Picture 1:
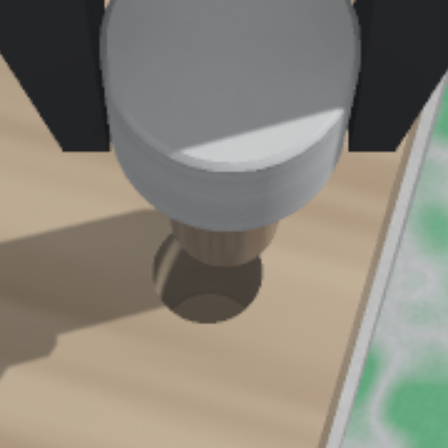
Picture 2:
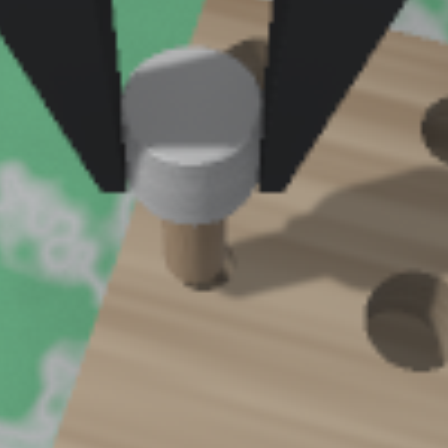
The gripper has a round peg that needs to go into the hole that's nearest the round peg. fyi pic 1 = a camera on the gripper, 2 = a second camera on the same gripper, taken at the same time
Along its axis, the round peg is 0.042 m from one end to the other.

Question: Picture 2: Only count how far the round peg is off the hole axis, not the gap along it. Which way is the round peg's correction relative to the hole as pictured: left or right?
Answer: Right
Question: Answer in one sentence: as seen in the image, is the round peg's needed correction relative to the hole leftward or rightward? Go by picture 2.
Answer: Its needed correction is rightward.
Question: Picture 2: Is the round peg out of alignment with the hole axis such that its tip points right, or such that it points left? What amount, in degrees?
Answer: right, 1°
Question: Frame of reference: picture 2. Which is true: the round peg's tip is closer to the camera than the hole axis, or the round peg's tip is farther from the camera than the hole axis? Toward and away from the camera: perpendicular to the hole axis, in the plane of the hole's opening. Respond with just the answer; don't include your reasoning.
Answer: closer
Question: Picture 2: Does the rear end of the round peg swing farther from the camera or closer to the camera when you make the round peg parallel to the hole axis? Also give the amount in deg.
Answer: closer, 6°
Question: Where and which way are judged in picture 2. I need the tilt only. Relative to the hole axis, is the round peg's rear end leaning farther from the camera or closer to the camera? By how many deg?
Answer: farther, 6°
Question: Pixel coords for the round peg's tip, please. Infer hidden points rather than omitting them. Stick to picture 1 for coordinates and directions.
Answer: [224, 217]
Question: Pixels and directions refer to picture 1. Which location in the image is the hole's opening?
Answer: [207, 271]
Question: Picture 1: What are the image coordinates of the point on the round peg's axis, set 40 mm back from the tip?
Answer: [230, 56]
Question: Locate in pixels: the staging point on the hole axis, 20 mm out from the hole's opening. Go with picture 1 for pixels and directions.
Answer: [205, 186]
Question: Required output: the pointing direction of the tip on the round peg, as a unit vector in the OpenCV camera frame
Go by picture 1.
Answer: [-0.01, 0.23, 0.97]
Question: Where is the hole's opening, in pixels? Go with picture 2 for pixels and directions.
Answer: [204, 262]
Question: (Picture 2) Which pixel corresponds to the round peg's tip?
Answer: [195, 259]
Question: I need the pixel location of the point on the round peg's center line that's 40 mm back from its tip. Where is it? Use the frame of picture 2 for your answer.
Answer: [191, 112]
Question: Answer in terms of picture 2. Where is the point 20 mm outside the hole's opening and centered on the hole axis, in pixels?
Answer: [205, 213]
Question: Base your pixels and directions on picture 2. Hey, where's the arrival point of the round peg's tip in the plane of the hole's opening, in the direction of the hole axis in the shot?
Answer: [195, 276]
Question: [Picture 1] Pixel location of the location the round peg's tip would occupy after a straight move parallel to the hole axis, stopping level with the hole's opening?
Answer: [224, 247]
